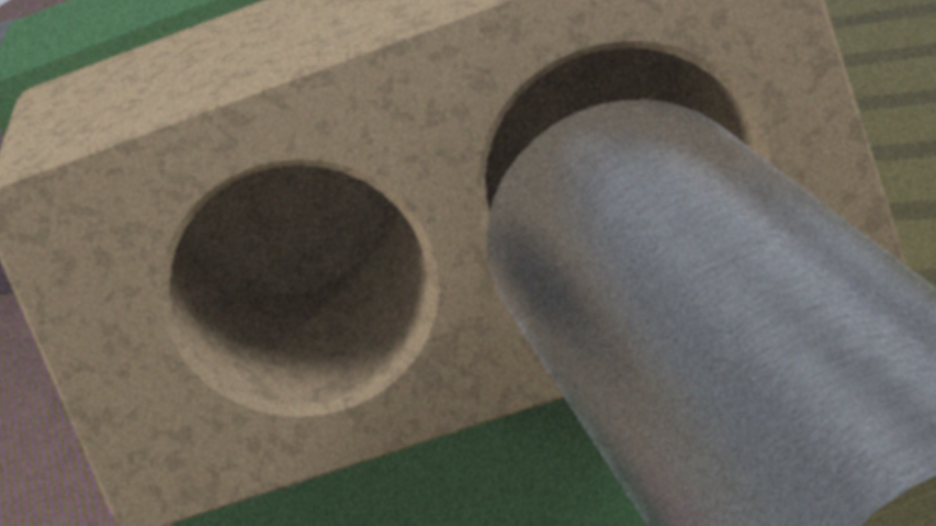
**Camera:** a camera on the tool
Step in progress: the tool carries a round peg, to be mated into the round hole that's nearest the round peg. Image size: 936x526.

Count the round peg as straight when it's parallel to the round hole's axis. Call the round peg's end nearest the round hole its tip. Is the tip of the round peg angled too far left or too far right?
Too far left

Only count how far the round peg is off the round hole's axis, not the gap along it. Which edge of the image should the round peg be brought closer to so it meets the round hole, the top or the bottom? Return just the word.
top

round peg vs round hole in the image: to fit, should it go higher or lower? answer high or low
high

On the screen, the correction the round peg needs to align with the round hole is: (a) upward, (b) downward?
(a) upward

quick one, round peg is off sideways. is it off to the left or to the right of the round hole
to the left

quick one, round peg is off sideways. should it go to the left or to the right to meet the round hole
to the right

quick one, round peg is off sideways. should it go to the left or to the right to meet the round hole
to the right
